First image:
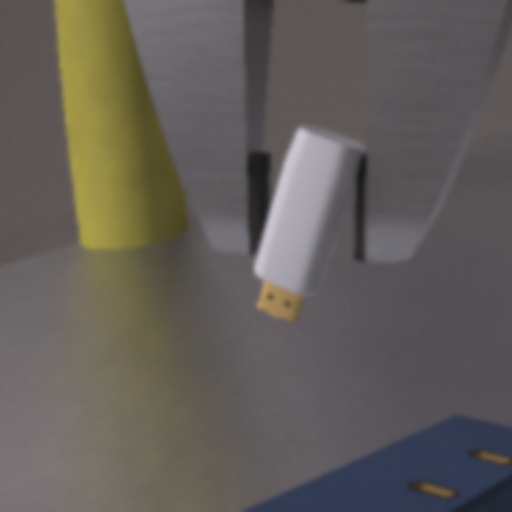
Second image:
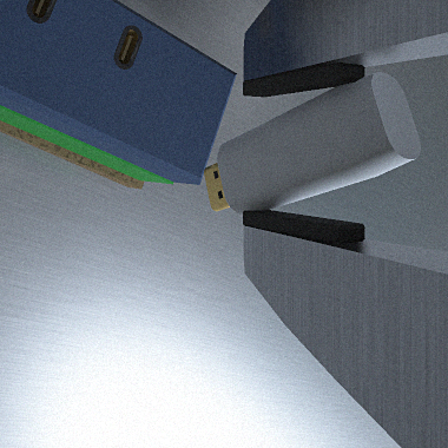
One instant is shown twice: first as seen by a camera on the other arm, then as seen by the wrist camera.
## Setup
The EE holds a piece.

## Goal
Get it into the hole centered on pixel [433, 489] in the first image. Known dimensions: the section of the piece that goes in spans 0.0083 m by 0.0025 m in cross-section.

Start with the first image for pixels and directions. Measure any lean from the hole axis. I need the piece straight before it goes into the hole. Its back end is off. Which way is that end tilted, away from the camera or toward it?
Toward the camera.
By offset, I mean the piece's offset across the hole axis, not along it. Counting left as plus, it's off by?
31 mm
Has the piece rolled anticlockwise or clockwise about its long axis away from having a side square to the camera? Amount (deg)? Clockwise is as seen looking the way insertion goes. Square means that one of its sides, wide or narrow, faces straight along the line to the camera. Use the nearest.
Hard to tell from this view: probably between 38 degrees clockwise and 8 degrees clockwise. I'd look again from closer, or from another side.
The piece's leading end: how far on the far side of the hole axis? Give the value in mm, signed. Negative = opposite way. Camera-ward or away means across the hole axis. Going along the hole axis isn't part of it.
8
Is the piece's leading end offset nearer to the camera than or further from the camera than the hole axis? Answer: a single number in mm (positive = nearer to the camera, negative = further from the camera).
-8
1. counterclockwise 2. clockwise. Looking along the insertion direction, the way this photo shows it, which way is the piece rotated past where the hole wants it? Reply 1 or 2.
1
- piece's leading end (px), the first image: [277, 313]
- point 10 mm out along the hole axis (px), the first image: [435, 441]
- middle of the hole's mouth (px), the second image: [128, 47]
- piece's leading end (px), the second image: [211, 189]
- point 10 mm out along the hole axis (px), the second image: [148, 39]
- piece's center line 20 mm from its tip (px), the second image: [296, 155]
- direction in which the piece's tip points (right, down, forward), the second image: [-0.53, 0.31, 0.79]
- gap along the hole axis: 33 mm
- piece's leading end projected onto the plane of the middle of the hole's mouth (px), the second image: [130, 179]
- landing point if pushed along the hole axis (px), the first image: [279, 471]
